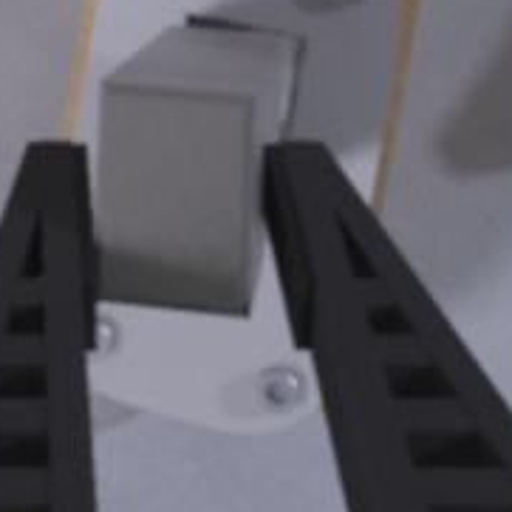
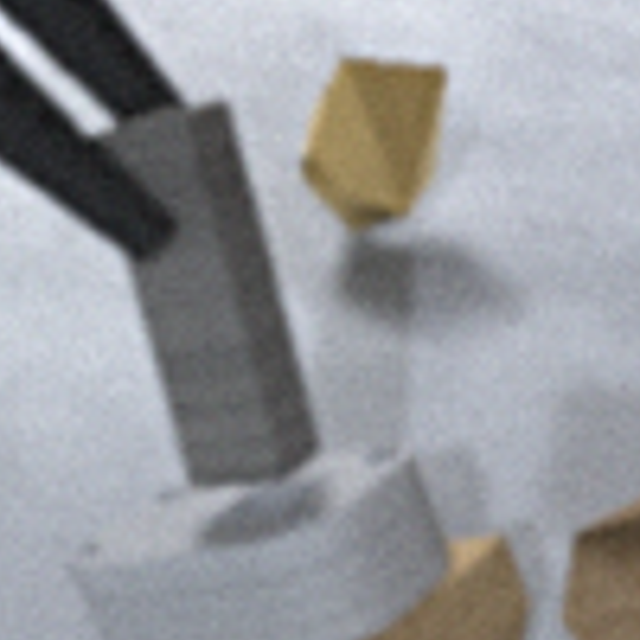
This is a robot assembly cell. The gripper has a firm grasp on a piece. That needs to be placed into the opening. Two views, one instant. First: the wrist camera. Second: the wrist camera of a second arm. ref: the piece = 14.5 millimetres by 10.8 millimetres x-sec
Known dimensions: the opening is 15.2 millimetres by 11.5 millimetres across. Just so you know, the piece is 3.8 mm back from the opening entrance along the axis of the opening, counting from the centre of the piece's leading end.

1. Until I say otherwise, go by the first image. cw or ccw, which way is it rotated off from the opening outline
ccw
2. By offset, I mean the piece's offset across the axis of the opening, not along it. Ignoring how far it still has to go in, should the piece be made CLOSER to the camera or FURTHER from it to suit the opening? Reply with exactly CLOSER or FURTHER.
FURTHER
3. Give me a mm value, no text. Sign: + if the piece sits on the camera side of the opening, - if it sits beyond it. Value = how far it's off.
0.6
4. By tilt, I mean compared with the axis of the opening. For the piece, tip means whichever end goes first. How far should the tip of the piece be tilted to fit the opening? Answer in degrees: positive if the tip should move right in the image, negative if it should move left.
-3°
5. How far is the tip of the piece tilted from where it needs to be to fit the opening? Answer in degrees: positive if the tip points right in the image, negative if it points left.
+3°
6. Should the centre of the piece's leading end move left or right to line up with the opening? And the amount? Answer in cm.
right, 0.05 cm
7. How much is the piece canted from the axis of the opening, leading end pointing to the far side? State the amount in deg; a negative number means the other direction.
8
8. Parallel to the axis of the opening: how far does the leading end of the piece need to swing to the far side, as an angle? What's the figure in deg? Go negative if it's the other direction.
-8
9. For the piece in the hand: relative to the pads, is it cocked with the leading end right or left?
right
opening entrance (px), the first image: [230, 103]
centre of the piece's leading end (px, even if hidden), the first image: [224, 107]
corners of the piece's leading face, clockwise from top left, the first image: [177, 32], [275, 40], [271, 183], [172, 173]
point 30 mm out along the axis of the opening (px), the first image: [211, 206]
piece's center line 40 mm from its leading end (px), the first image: [183, 179]
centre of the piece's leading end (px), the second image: [257, 473]
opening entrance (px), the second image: [262, 501]
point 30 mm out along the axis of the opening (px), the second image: [173, 290]
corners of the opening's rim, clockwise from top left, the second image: [195, 527], [247, 490], [330, 475], [278, 513]
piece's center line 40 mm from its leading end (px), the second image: [175, 176]
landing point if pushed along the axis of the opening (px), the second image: [268, 499]
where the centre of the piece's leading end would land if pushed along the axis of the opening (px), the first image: [226, 96]
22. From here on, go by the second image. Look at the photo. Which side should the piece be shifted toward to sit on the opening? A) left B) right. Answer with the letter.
A
